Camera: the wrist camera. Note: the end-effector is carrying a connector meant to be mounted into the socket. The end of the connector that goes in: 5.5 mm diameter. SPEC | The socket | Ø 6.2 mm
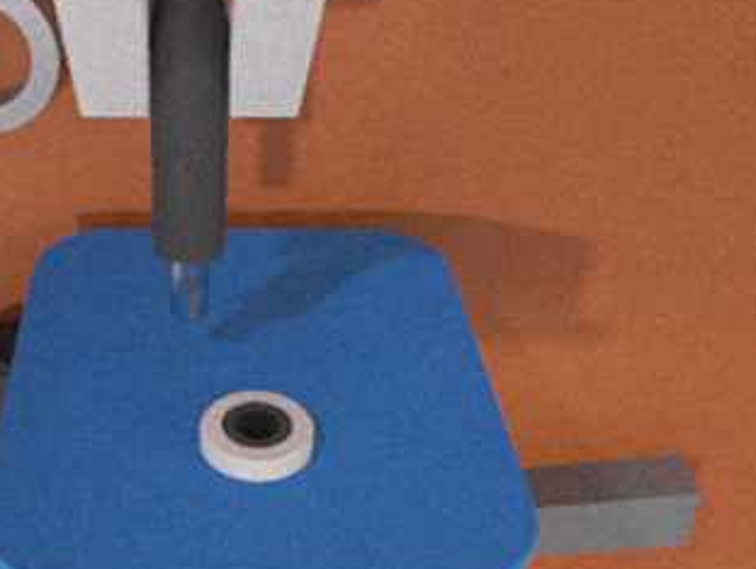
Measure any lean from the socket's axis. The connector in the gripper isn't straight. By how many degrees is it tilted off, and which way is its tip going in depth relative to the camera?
3°, tip toward the camera

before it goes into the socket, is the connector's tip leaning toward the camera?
yes

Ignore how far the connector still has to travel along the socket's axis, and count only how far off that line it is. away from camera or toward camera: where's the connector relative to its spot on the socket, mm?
away from camera, 19.0 mm

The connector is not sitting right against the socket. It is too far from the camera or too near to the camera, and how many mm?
Too far from the camera, by 19.0 mm.

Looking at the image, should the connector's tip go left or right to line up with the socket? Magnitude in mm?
Right, 9.8 mm

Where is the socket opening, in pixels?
[257, 424]

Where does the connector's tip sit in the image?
[189, 315]

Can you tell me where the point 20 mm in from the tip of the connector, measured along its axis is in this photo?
[189, 185]

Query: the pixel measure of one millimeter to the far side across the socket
4.9

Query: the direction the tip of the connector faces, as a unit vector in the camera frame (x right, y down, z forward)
[0.00, 0.79, 0.62]

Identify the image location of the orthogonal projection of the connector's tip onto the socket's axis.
[258, 400]

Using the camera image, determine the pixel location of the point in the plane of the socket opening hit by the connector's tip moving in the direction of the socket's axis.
[189, 338]
